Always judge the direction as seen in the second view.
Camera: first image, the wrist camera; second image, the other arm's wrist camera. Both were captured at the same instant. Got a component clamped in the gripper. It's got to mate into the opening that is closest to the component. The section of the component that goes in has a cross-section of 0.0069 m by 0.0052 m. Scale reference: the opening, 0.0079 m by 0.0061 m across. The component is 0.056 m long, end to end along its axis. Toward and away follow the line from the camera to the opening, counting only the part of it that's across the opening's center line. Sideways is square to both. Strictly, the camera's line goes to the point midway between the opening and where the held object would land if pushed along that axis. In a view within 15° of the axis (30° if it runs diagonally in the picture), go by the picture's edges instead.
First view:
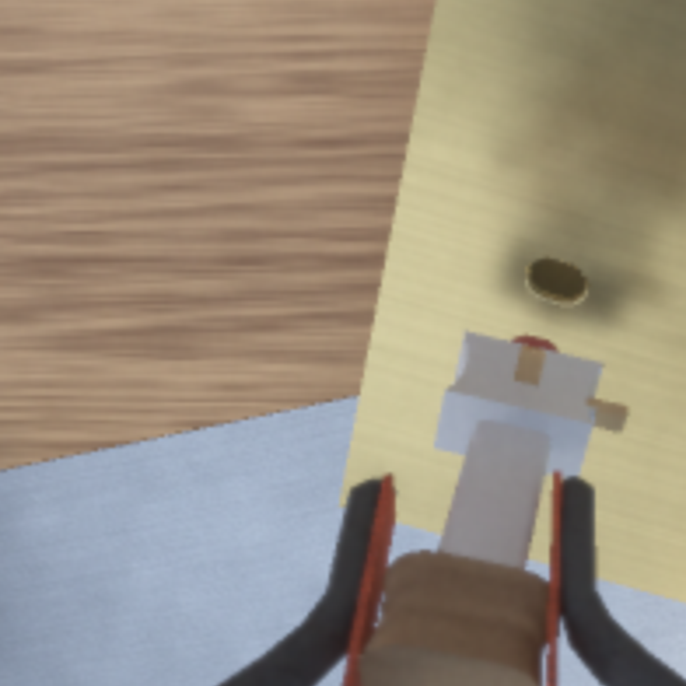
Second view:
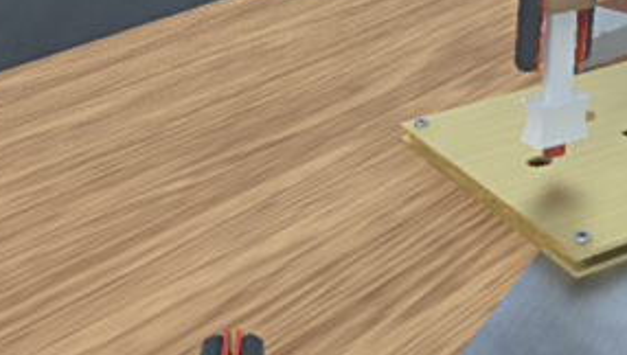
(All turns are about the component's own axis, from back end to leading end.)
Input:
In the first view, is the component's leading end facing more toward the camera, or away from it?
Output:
Away
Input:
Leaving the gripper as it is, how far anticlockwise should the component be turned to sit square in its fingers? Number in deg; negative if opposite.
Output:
12
